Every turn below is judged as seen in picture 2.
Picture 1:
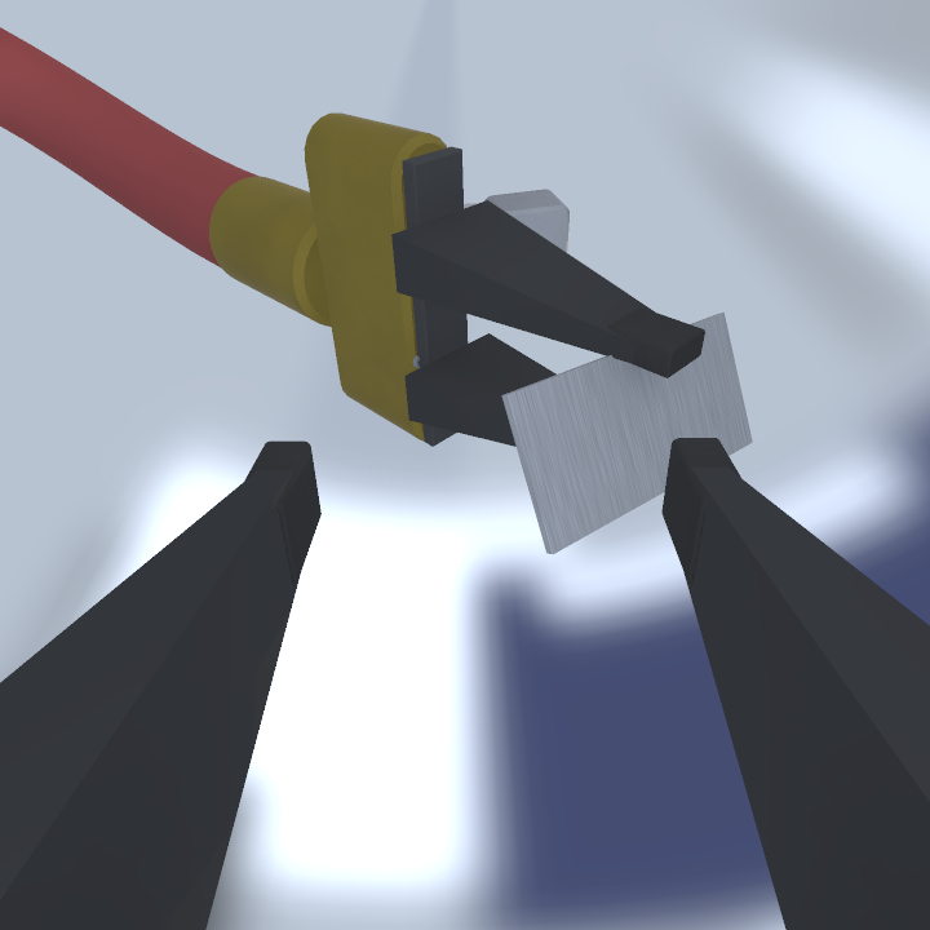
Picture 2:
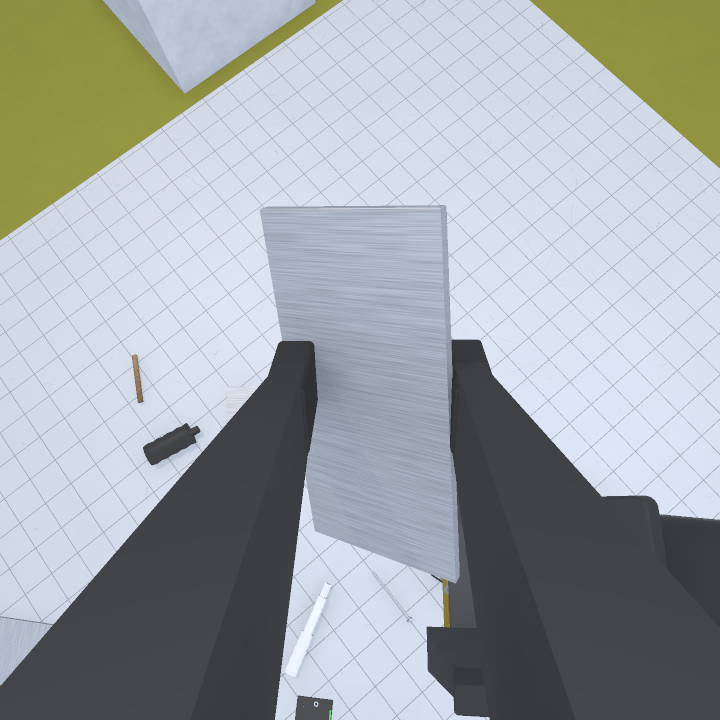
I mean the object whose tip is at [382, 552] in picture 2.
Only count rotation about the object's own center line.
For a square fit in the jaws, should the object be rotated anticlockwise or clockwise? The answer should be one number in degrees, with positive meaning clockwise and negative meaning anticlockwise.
-30.1
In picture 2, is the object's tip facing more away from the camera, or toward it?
away
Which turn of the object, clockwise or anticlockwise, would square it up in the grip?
anticlockwise
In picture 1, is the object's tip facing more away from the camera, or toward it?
toward
